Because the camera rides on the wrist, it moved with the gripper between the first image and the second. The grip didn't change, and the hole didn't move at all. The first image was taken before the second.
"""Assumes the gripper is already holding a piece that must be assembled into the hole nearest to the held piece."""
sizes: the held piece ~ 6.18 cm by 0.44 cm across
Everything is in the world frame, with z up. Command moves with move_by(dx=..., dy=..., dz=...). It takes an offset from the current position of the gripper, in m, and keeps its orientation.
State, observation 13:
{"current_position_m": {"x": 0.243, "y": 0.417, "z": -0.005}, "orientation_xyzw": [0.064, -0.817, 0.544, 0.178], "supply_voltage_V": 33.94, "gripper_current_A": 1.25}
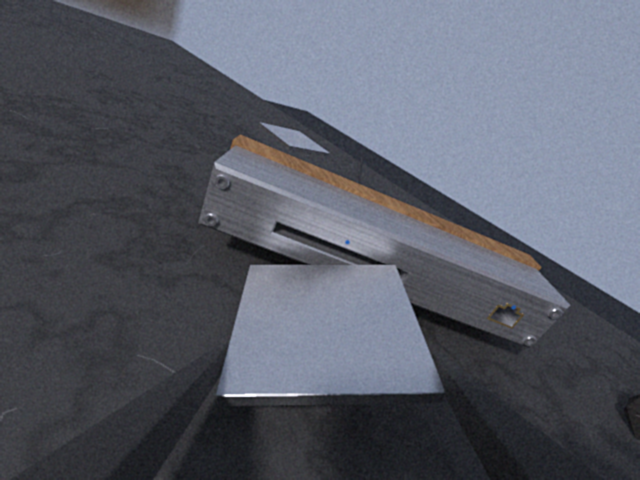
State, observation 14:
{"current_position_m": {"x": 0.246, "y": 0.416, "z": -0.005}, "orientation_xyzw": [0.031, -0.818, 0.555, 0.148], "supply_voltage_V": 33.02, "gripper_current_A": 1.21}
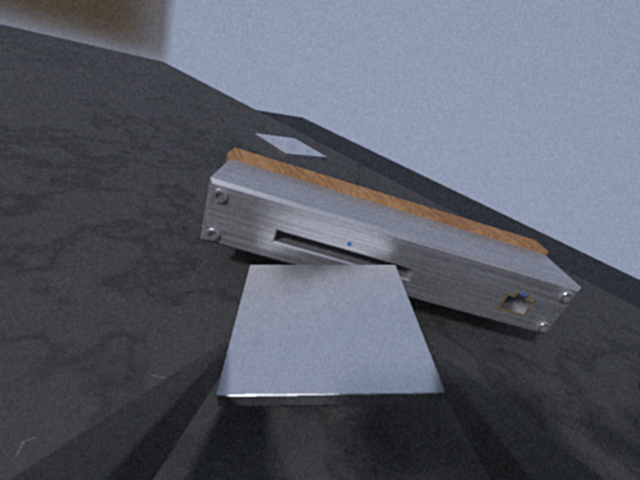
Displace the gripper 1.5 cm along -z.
move_by(dx=0.000, dy=0.000, dz=-0.015)
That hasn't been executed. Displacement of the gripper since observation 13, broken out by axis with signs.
{"x": 0.003, "y": -0.001, "z": 0.000}
